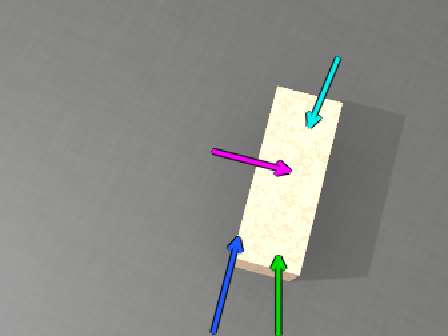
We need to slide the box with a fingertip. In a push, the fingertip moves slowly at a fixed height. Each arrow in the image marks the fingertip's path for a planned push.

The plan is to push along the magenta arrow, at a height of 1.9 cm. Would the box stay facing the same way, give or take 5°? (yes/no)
no
